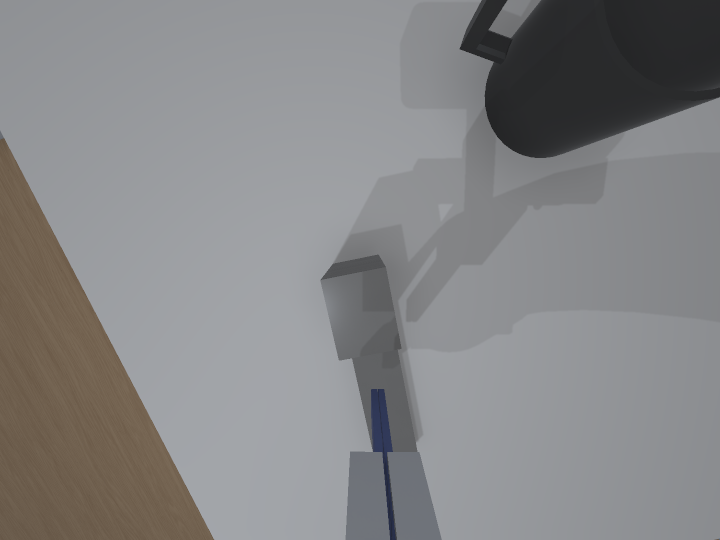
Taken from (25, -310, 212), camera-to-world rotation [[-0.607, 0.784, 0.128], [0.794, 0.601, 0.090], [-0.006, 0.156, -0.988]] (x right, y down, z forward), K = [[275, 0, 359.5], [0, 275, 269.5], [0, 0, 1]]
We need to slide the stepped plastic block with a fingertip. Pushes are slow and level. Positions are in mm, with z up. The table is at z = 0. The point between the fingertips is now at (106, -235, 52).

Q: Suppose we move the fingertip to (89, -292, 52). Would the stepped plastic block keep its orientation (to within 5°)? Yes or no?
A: No
